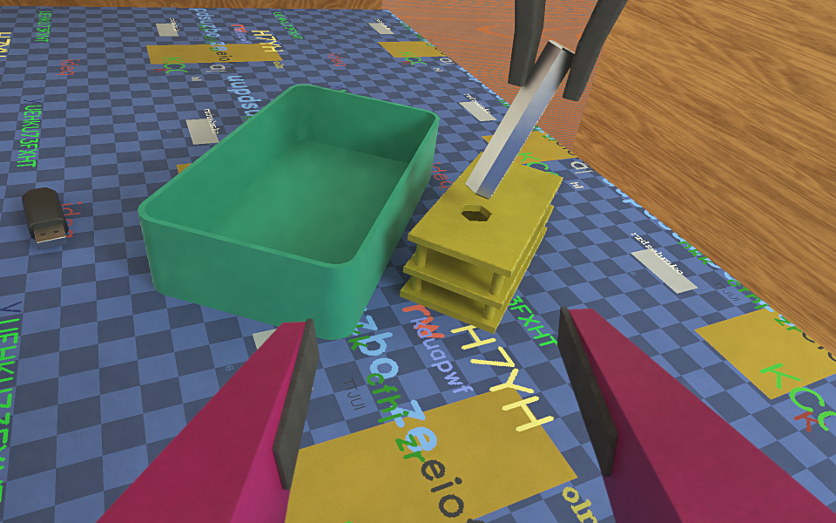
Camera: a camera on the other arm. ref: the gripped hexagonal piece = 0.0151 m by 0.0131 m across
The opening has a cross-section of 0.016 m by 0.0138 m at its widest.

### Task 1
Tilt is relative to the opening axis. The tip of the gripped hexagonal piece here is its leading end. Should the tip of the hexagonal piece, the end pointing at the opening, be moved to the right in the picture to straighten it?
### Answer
Yes
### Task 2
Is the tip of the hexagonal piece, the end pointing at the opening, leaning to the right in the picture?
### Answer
No
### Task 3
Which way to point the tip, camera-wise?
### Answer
Away from the camera.
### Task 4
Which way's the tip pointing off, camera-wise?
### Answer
Toward the camera.
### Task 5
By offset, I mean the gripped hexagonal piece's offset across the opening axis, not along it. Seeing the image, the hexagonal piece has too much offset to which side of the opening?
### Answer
The left
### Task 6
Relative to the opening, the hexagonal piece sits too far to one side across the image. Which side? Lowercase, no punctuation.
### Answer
left
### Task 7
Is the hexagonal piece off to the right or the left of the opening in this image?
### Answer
The left
